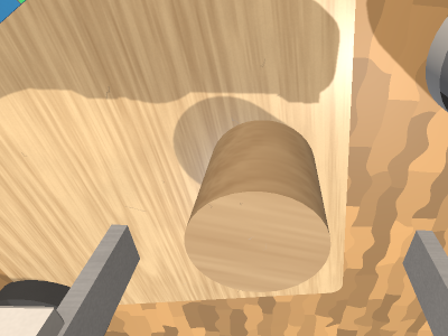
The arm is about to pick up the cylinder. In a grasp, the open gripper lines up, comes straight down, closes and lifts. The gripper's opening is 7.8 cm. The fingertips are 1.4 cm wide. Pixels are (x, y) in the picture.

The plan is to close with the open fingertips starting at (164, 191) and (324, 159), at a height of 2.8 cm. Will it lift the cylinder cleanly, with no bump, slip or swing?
Yes
